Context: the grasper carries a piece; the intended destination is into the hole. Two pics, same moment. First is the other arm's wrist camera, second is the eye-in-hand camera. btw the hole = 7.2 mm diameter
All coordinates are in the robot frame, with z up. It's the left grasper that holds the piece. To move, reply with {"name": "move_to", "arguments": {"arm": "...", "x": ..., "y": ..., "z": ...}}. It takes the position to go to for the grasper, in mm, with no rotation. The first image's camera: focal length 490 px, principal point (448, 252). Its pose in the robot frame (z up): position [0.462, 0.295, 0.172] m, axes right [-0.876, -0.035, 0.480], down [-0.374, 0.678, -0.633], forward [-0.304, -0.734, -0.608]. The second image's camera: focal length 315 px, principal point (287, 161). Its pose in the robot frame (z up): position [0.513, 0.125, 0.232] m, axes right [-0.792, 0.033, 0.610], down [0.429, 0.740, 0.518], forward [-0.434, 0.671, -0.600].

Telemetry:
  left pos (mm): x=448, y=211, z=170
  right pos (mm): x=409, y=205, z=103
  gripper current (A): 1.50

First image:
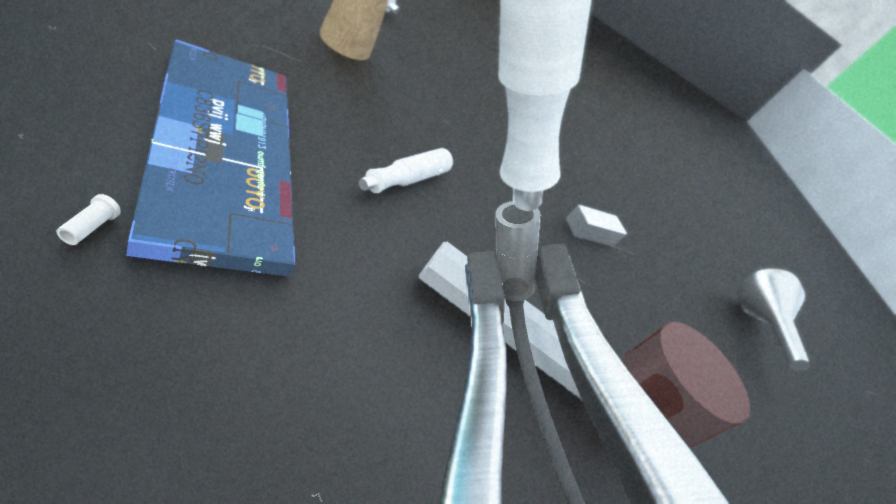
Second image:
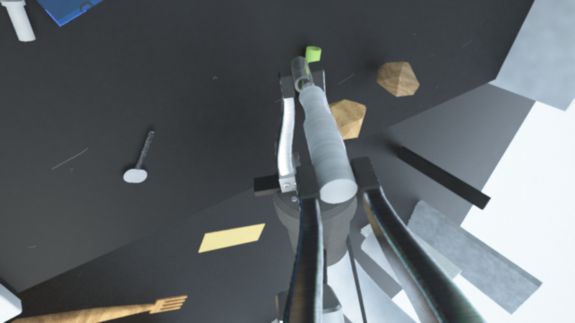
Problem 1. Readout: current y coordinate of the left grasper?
211
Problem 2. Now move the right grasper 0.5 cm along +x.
{"name": "move_to", "arguments": {"arm": "right", "x": 414, "y": 205, "z": 103}}
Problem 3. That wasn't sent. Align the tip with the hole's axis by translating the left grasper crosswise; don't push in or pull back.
{"name": "move_to", "arguments": {"arm": "left", "x": 450, "y": 211, "z": 169}}
